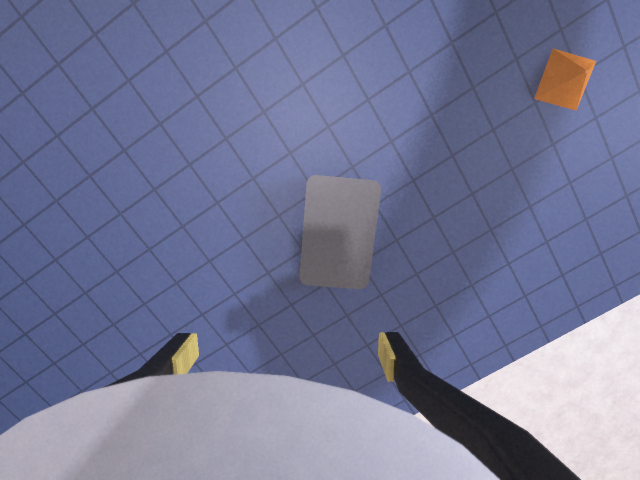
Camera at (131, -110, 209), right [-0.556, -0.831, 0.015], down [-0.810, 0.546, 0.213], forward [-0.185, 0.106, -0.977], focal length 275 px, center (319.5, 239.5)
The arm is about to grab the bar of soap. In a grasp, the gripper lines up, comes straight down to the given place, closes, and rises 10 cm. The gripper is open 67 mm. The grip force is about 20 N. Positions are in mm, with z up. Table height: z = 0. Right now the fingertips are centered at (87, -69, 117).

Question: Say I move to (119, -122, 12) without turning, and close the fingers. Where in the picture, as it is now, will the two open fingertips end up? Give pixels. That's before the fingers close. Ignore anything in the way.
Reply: (291, 184) and (386, 184)

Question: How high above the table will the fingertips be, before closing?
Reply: 12 mm

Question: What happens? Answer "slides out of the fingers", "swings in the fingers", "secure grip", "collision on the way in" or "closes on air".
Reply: secure grip

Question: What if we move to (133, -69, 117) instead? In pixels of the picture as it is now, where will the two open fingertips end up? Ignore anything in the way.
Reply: (112, 244) and (309, 244)

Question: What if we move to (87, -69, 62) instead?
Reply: (238, 288) and (356, 288)

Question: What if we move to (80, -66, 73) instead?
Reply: (236, 308) and (361, 308)

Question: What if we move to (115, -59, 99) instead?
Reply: (154, 280) and (314, 280)
